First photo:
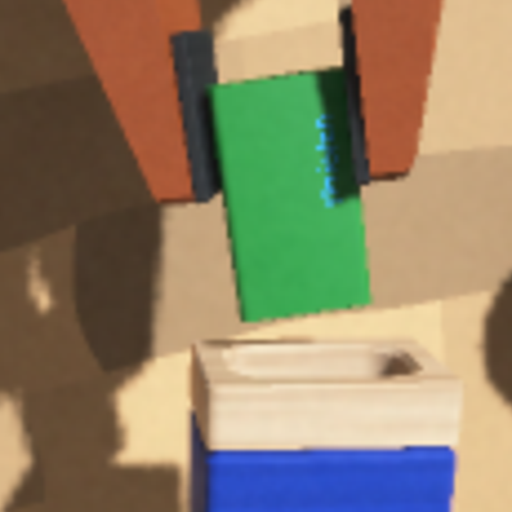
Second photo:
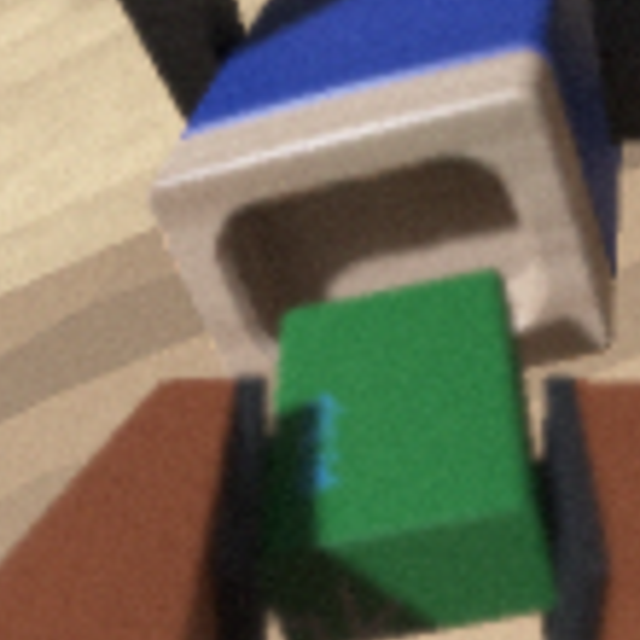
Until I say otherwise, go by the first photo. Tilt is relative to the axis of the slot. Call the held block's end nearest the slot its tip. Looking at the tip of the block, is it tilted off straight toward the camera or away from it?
Away

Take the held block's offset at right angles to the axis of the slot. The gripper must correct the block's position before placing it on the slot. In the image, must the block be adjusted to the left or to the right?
To the right

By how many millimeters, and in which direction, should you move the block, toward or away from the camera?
1.9 mm toward the camera

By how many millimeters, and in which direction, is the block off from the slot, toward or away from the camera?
1.9 mm away from the camera

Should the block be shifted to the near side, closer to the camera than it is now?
Yes

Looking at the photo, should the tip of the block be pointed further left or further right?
It should be pointed further left.

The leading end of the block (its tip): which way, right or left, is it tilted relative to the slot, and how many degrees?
Right, 9°

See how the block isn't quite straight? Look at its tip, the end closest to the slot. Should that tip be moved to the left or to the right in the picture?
Left
